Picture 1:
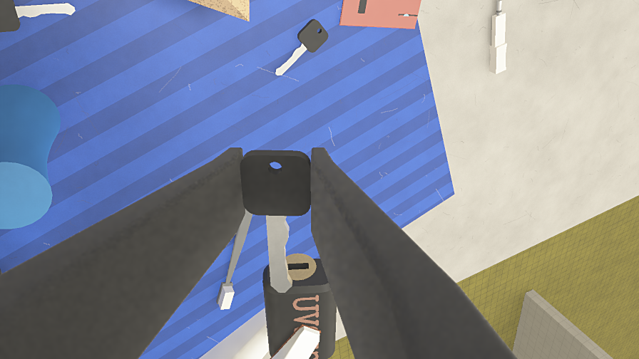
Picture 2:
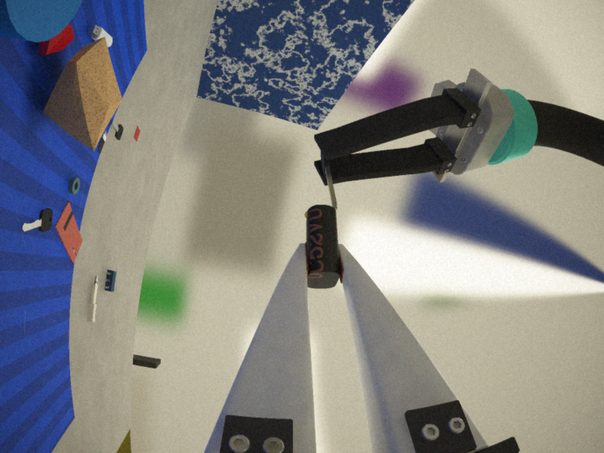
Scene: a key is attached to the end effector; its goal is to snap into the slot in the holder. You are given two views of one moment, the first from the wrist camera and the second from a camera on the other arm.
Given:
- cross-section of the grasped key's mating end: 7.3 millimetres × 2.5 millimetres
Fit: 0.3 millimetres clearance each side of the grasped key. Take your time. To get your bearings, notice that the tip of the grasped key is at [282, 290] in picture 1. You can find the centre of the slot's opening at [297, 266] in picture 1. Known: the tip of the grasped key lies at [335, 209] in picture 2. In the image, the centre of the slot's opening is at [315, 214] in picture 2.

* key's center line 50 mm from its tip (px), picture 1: [275, 158]
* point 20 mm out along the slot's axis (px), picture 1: [296, 223]
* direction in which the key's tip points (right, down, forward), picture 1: [0.01, 0.88, 0.48]
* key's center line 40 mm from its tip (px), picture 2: [325, 160]
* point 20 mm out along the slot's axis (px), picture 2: [314, 188]
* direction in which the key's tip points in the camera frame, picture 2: [0.09, 0.86, -0.51]
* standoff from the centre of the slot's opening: 0.2 mm
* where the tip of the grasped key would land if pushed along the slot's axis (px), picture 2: [335, 210]
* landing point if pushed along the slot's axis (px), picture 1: [282, 290]
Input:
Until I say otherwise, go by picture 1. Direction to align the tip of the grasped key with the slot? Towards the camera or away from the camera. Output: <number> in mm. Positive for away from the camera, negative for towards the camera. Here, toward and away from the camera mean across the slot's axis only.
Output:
10.9
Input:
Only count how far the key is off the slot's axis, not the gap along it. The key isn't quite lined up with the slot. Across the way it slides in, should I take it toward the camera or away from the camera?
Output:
away
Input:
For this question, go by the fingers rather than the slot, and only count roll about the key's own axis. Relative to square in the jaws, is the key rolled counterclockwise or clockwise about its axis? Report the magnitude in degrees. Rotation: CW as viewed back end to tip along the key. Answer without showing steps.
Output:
clockwise, 3°
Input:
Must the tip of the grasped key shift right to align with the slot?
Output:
yes
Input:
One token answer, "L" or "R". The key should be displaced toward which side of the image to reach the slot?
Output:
R
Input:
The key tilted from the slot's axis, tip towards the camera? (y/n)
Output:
yes
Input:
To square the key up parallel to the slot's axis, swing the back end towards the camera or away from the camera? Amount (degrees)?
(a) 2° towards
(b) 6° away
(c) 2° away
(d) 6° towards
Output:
d
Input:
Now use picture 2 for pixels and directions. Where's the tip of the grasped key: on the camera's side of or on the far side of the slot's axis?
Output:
camera's side
